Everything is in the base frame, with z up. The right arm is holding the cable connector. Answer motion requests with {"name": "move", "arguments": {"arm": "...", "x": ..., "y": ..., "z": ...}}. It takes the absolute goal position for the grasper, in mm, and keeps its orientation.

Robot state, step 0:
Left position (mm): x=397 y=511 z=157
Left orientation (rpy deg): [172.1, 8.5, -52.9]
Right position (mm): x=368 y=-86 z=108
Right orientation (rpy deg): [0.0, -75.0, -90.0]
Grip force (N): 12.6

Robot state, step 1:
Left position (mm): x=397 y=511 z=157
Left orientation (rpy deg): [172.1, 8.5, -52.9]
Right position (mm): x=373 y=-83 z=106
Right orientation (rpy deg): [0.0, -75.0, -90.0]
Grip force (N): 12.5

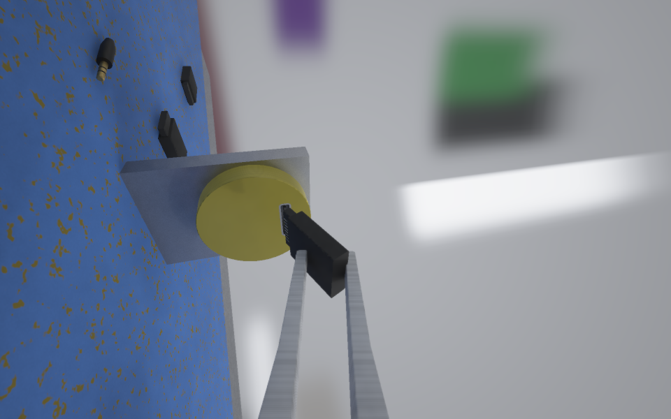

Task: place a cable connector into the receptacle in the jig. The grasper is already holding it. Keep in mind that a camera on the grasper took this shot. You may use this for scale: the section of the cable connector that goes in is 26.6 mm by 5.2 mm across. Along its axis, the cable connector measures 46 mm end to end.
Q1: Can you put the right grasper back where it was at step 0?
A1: {"name": "move", "arguments": {"arm": "right", "x": 368, "y": -86, "z": 108}}
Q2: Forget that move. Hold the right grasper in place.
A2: {"name": "move", "arguments": {"arm": "right", "x": 373, "y": -83, "z": 106}}
